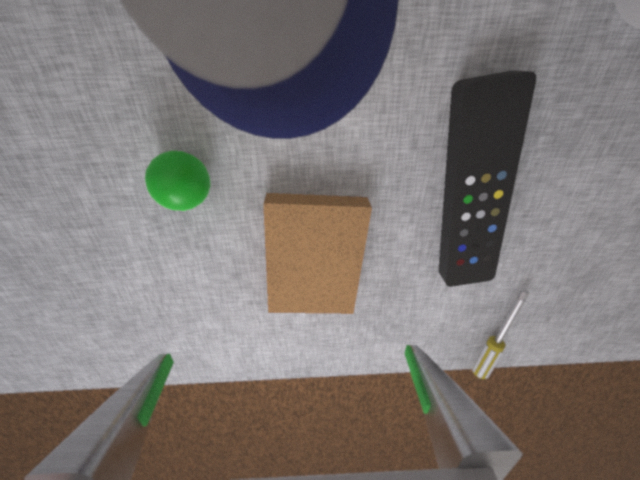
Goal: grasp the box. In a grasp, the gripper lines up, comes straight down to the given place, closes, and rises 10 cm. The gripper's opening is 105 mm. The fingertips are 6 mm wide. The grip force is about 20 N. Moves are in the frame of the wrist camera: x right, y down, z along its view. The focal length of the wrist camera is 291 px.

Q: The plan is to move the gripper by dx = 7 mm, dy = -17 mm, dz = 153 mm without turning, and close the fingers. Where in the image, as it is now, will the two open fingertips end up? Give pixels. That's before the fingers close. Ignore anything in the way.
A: (259, 276) and (367, 273)

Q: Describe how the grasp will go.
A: It's held firmly, and lifts cleanly.
